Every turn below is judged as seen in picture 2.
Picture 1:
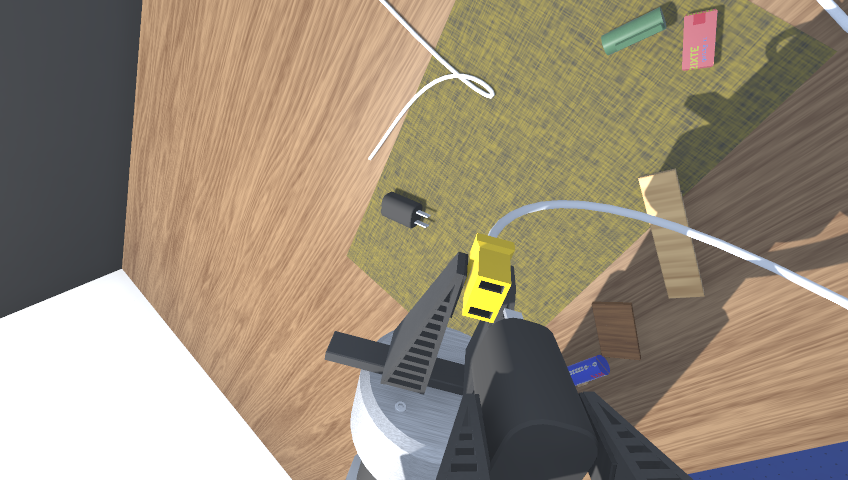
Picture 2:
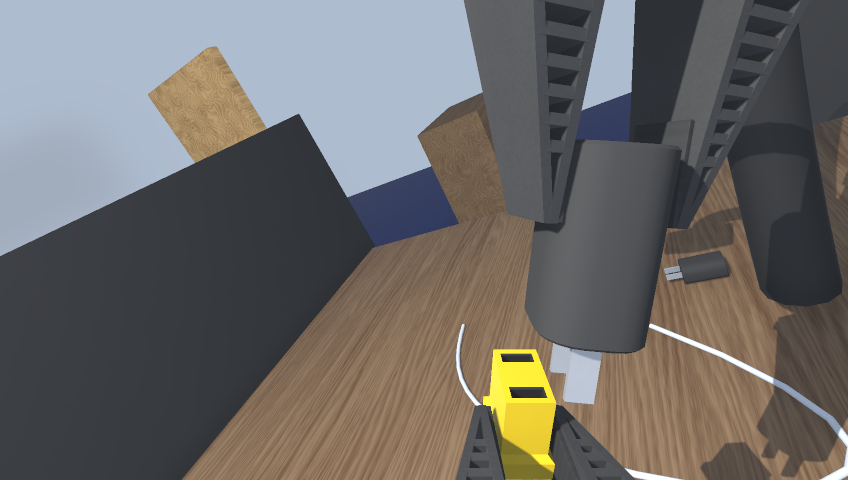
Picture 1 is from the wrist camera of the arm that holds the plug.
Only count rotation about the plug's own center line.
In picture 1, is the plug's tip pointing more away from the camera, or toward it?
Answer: Away

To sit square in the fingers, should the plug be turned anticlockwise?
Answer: Yes
